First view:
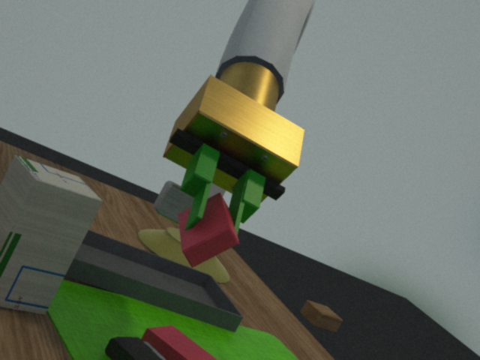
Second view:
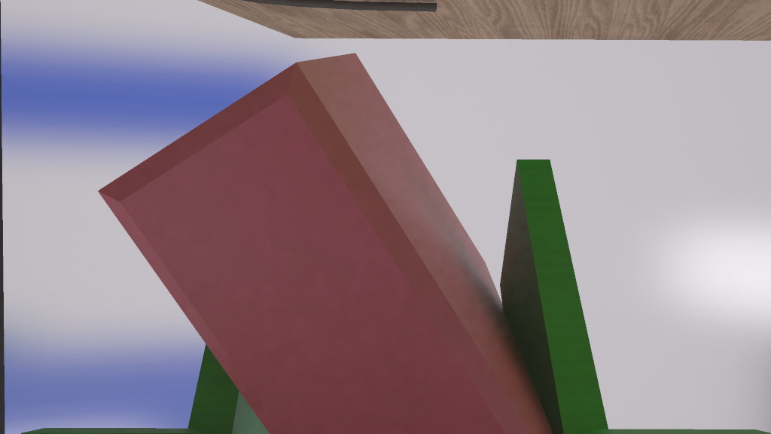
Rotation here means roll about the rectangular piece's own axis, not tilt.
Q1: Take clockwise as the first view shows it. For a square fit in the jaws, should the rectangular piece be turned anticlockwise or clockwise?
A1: anticlockwise
